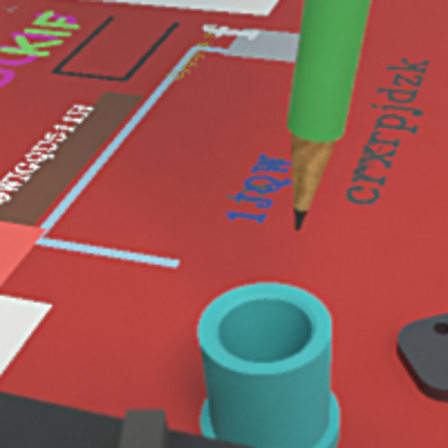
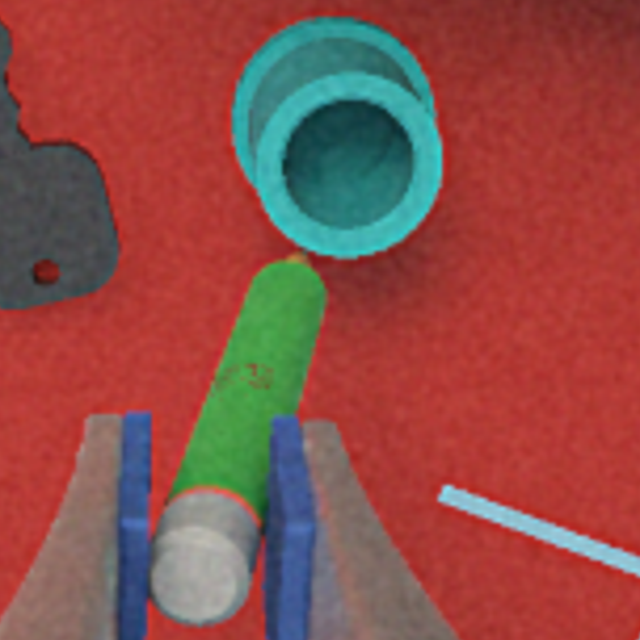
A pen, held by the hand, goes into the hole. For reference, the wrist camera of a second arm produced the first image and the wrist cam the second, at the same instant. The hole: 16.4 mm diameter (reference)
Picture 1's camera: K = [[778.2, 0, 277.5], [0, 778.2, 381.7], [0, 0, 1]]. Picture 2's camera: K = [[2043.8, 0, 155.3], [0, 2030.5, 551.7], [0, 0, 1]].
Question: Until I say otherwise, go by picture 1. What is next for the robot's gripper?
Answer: Tilt the pen's back end 9 degrees left, pivoting on its leading end. Shift the pen 6.1 mm left and 7.1 mm toward the camera. Then guide it straight in.

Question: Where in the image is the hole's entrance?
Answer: x=264, y=326

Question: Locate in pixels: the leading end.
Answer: x=297, y=229

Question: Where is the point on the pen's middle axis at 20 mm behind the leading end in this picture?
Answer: x=317, y=116

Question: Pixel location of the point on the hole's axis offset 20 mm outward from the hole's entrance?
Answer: x=259, y=230

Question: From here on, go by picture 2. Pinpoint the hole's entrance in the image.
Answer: x=349, y=166

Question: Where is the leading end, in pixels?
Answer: x=302, y=252

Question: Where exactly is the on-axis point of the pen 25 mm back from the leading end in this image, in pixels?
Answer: x=281, y=317

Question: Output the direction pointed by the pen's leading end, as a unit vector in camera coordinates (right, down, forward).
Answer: [0.16, -0.41, 0.90]

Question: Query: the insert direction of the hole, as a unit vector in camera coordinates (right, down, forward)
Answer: [0.00, -0.42, 0.91]

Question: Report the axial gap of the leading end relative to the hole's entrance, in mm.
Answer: 14.8

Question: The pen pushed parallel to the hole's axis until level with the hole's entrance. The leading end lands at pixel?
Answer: x=294, y=218

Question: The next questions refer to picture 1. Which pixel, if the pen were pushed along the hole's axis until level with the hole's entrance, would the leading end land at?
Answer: x=298, y=297

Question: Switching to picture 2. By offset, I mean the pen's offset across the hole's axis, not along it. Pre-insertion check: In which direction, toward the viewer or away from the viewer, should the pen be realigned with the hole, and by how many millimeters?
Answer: Toward the viewer, 4.3 mm

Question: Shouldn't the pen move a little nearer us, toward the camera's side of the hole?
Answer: Yes
